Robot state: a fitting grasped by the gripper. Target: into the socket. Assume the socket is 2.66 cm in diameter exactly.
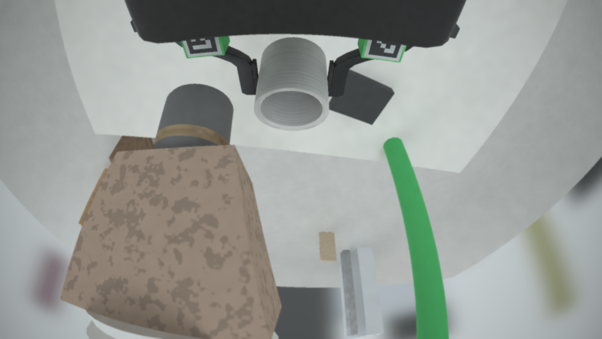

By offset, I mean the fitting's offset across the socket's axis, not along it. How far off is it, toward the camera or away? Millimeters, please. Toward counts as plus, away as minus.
+7.0 mm

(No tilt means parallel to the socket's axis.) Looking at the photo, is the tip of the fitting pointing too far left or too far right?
It's pointing too far left.

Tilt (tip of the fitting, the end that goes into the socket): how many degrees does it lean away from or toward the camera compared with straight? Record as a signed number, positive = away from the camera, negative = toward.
2°

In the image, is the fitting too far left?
Yes
